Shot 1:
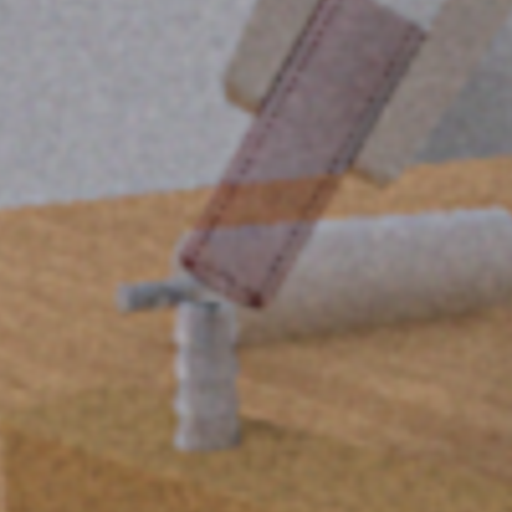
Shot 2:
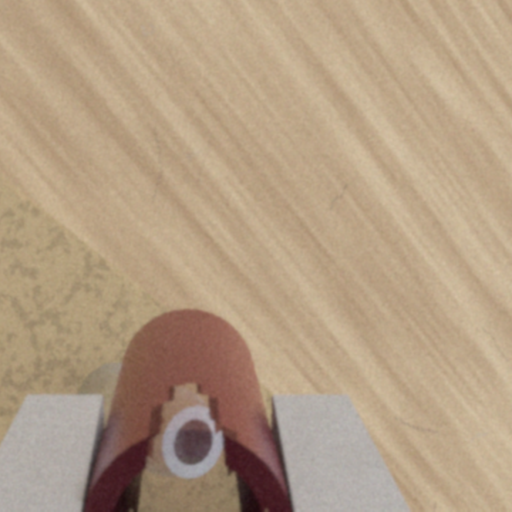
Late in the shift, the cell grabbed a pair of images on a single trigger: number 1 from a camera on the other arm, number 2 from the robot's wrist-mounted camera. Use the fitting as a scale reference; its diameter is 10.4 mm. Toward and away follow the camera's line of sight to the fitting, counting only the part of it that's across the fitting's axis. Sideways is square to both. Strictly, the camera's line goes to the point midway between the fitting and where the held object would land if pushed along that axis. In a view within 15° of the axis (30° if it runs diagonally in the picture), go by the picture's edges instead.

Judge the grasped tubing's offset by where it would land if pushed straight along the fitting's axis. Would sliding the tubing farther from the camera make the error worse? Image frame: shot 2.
No
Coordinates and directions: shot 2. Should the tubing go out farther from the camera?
Yes
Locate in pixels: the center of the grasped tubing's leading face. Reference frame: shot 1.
[222, 283]
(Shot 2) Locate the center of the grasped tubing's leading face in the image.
[187, 375]
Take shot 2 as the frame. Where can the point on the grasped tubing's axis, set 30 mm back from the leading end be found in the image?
[187, 467]
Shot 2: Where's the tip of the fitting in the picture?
[193, 442]
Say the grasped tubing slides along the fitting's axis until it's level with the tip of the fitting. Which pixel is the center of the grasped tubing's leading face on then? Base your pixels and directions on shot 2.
[165, 366]
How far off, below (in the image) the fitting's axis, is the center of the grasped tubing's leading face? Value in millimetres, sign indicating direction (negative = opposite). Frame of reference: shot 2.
-6.4
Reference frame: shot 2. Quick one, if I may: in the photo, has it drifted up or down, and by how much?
Up, 6.4 mm
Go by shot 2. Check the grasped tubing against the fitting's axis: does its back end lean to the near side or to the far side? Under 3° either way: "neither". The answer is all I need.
near side
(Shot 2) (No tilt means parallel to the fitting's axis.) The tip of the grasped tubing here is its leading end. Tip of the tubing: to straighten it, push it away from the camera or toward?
Toward
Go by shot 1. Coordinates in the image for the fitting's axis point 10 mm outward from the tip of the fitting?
[204, 239]
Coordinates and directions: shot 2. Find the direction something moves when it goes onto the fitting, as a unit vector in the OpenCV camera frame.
[-0.50, 0.03, 0.87]
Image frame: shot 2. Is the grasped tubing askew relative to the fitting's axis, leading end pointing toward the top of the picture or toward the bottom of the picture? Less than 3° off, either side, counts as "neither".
up
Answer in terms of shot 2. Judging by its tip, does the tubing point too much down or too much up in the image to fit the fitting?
up
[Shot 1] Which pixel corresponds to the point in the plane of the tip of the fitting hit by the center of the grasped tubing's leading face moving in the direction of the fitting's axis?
[222, 318]
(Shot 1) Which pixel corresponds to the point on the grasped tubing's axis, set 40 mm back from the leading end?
[366, 30]
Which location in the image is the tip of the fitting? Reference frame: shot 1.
[205, 305]
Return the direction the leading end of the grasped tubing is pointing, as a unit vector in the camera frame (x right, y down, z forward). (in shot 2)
[0.00, 0.00, 1.00]
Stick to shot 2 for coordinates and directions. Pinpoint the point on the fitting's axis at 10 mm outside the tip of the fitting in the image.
[240, 465]
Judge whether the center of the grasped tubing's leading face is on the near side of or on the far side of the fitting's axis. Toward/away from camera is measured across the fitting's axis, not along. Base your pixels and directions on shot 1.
near side
